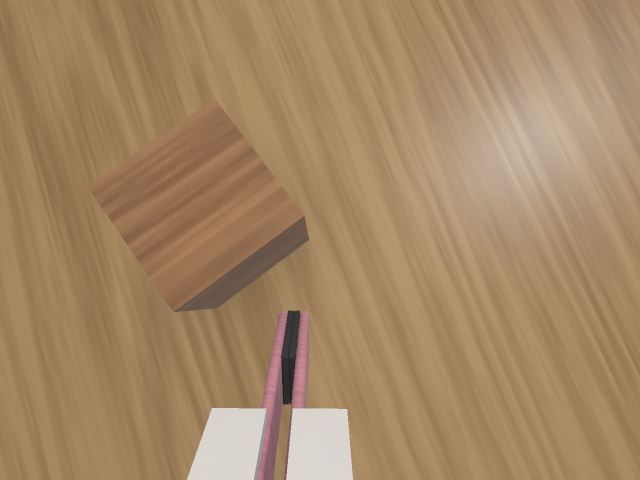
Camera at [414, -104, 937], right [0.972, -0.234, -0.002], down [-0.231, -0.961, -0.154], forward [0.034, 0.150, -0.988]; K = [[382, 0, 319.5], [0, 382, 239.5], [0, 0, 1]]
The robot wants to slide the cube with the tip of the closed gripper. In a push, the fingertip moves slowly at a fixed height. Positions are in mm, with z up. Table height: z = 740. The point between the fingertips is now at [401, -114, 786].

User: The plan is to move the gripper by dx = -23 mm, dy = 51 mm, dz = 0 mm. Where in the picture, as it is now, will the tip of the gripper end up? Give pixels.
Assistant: [211, 220]

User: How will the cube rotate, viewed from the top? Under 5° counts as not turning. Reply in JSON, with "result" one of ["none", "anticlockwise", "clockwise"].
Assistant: {"result": "none"}

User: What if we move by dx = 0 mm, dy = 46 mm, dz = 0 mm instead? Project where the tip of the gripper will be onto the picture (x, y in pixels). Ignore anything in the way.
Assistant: [269, 217]

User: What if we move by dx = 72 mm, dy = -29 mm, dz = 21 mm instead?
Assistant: [523, 373]

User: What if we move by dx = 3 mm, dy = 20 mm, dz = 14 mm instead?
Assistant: [287, 277]

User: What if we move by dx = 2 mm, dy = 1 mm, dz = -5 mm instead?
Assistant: [300, 327]
